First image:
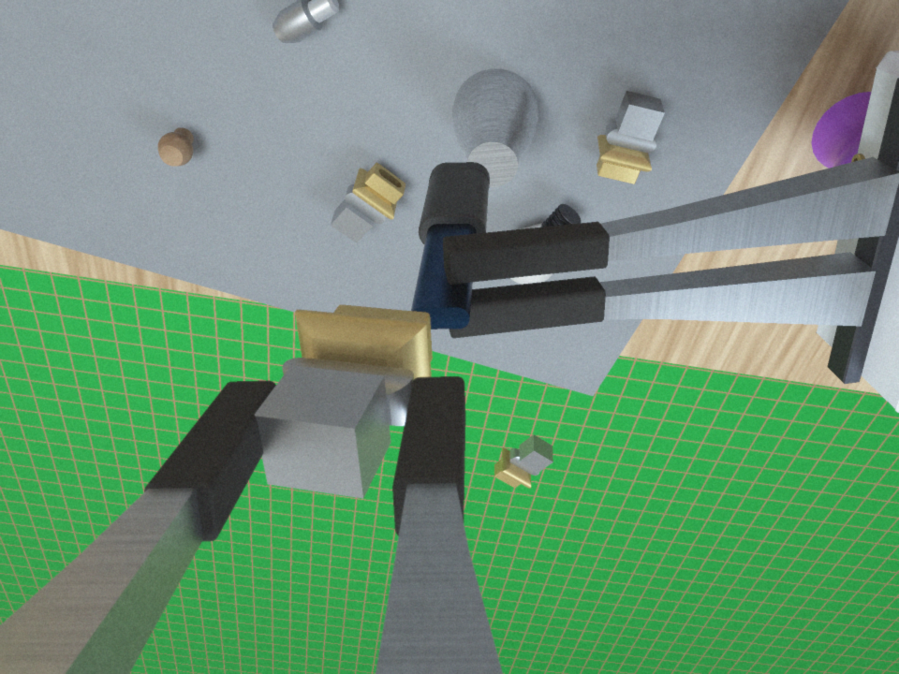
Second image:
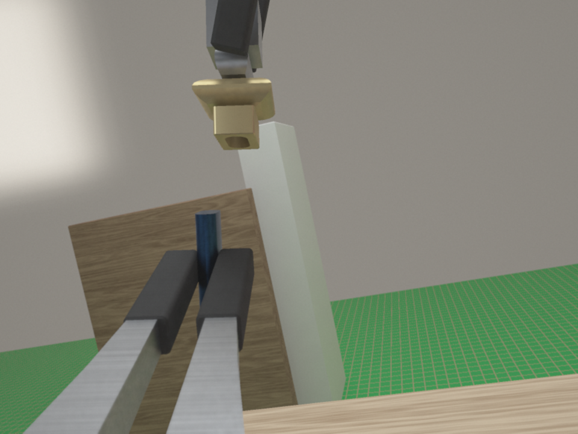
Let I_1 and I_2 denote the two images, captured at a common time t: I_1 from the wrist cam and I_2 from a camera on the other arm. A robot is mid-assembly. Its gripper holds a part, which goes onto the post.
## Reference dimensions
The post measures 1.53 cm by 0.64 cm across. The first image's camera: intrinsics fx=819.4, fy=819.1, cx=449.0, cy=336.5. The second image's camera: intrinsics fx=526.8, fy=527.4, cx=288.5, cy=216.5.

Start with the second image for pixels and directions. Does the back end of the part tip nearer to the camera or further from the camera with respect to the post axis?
Further

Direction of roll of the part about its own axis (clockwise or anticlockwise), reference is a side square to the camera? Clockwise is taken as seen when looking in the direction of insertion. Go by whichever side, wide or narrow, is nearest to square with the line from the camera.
Clockwise

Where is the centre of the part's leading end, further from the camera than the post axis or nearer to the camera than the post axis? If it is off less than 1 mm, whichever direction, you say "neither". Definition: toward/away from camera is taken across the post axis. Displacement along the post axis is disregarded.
Further

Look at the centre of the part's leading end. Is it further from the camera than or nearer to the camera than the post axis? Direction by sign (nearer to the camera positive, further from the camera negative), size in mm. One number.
-9.0

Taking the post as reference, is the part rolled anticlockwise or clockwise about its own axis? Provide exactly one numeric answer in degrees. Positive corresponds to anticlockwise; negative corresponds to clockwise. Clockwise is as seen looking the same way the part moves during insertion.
0

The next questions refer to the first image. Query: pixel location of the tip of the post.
(439, 318)

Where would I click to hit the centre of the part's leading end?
(385, 332)

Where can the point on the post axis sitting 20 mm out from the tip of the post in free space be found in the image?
(433, 361)

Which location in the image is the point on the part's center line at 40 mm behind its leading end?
(319, 441)

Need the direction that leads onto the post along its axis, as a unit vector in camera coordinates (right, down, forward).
[0.06, -0.53, 0.85]

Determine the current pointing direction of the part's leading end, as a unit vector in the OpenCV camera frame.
[0.25, -0.52, 0.82]

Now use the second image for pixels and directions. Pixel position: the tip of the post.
(208, 212)

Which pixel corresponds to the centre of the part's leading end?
(237, 142)

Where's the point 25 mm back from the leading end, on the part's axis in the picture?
(236, 67)

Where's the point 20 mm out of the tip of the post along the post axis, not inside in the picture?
(204, 146)

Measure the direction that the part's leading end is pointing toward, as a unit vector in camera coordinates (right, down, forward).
[0.03, 1.00, -0.09]

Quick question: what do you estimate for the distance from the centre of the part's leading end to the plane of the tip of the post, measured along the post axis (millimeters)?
21.4 mm

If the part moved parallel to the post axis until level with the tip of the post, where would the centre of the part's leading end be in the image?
(240, 208)

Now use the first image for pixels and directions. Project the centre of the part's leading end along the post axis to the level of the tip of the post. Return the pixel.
(396, 287)

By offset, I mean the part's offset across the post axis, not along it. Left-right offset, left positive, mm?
12.1 mm

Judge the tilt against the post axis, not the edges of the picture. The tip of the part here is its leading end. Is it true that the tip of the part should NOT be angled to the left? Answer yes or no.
no
